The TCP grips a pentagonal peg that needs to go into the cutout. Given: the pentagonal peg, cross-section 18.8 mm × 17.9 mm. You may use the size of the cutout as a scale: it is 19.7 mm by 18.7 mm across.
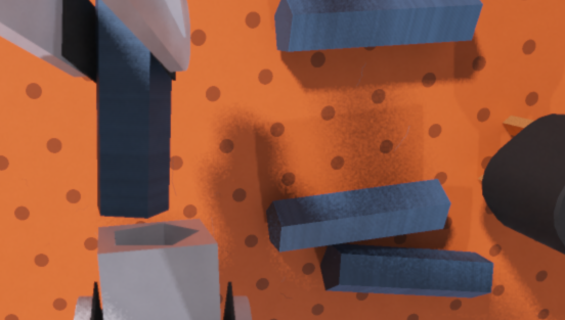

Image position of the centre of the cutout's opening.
[153, 234]
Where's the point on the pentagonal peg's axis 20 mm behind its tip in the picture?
[130, 130]
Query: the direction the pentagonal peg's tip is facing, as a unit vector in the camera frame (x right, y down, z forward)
[-0.02, 0.97, 0.26]
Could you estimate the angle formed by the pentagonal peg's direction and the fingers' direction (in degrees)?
75
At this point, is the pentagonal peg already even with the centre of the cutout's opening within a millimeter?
yes
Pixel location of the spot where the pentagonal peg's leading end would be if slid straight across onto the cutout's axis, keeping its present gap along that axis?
[152, 230]
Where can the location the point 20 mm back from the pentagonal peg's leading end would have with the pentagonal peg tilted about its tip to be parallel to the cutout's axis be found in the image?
[124, 130]
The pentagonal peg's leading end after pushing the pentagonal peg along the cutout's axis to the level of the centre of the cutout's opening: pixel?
[130, 214]
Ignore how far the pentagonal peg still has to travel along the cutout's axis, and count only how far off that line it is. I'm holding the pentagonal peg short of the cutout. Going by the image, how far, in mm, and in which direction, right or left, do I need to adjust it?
5 mm, right
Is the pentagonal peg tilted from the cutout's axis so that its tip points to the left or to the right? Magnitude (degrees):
5° left
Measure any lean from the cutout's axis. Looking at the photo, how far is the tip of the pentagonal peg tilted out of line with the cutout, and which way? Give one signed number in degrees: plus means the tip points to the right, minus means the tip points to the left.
-5°
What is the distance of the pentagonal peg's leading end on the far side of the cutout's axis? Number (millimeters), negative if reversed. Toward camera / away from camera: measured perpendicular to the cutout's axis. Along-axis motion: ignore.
22
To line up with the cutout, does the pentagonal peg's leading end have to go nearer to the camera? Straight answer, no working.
yes
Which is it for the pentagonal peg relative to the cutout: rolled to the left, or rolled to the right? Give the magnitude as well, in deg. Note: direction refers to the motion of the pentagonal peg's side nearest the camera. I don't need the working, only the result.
4° right
